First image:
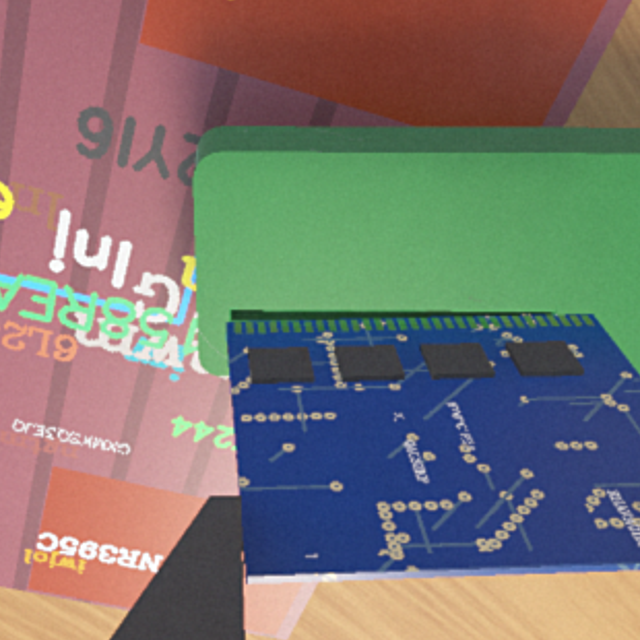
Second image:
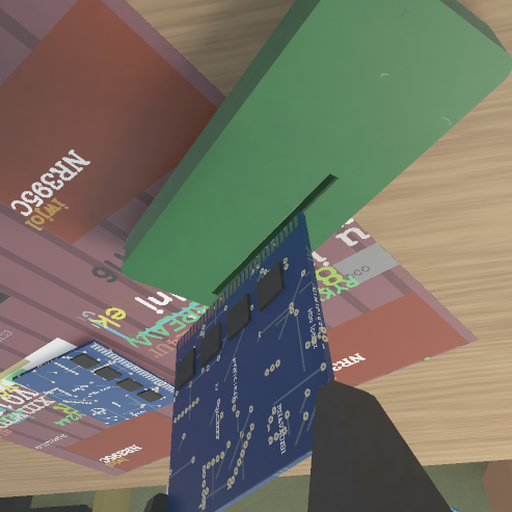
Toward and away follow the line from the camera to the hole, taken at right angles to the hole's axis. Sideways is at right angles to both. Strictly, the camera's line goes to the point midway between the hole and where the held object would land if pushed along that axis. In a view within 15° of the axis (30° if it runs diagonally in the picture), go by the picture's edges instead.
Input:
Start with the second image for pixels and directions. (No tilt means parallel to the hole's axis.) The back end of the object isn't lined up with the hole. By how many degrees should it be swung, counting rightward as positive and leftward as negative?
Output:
-1.7°
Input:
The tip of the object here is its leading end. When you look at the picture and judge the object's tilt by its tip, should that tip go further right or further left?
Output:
The tip should go further right.
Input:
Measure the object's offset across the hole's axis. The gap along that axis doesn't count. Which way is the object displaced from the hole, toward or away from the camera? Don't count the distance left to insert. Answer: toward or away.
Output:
toward
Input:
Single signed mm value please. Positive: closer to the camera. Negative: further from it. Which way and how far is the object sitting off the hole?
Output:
5.4
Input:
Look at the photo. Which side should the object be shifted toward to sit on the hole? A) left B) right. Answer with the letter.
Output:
B
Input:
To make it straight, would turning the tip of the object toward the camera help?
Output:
Yes
